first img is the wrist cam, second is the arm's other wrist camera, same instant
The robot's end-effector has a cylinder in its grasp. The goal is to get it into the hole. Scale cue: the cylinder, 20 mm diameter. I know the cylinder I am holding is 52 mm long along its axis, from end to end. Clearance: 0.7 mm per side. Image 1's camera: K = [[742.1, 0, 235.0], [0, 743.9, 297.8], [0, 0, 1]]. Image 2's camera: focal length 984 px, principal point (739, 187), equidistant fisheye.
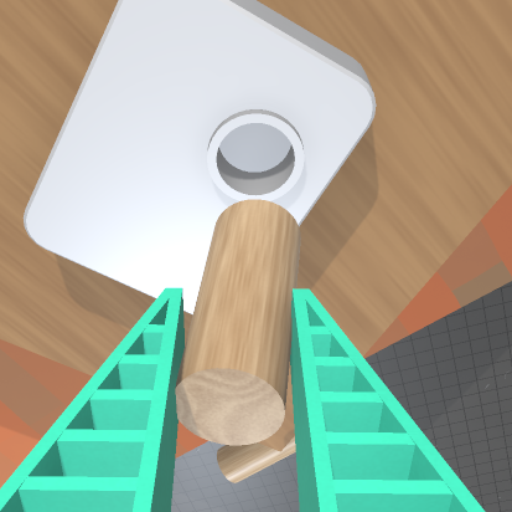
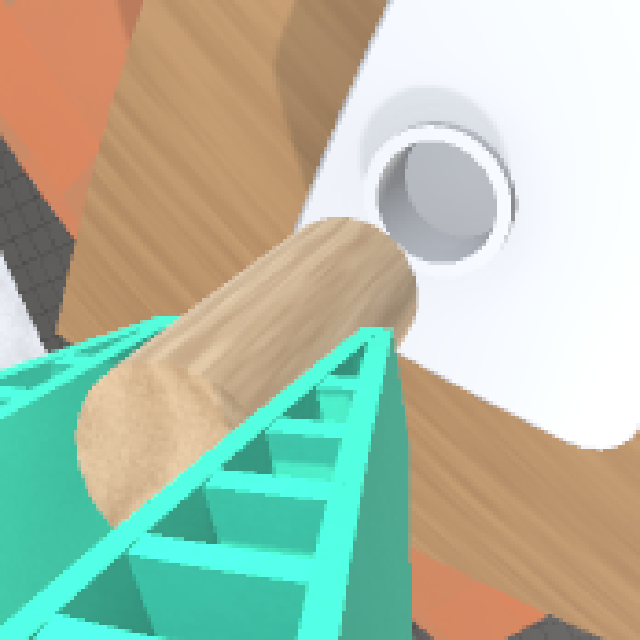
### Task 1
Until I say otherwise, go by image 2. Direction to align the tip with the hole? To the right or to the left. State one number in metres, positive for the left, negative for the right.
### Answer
0.0002

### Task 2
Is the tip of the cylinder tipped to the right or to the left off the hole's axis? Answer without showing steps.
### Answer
Left

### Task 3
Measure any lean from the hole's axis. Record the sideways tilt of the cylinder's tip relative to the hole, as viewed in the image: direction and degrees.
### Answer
Left, 6°

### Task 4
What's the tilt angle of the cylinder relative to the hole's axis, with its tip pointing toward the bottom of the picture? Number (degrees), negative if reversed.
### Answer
4
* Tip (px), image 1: (257, 236)
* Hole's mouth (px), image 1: (255, 160)
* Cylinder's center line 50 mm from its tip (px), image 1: (229, 398)
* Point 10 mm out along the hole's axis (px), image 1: (256, 176)
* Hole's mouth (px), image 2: (435, 203)
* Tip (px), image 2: (344, 291)
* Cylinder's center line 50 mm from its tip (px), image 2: (186, 461)
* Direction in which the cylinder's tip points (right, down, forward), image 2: [-0.10, -0.19, 0.98]
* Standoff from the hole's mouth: 0.0405 m
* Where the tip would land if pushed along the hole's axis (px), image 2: (436, 203)
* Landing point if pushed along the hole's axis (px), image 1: (254, 160)
